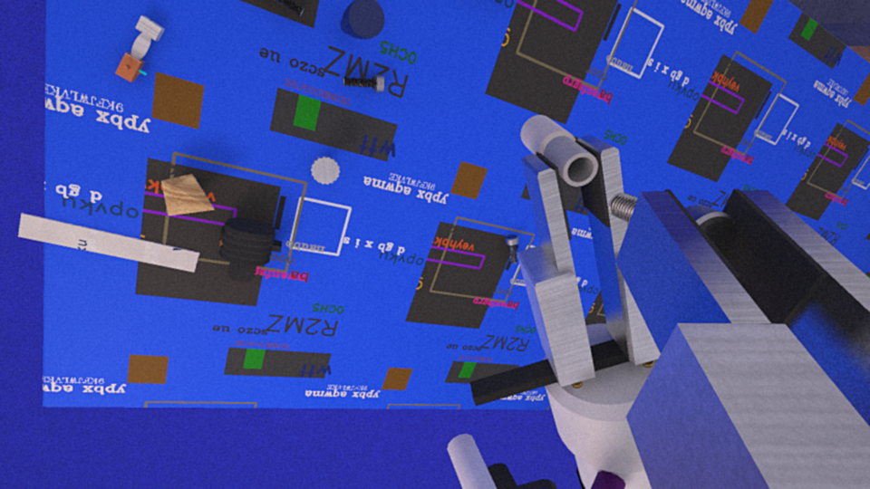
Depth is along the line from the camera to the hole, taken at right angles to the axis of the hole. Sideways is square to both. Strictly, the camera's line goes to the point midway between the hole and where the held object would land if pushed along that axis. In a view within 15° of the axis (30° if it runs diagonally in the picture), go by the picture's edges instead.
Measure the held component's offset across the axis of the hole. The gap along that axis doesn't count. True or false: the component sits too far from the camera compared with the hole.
True
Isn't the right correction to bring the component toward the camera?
Yes
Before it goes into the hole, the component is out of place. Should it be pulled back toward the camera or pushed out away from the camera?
Pulled back
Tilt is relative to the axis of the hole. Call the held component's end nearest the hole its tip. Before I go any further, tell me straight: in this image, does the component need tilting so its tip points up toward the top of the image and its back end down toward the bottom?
Yes
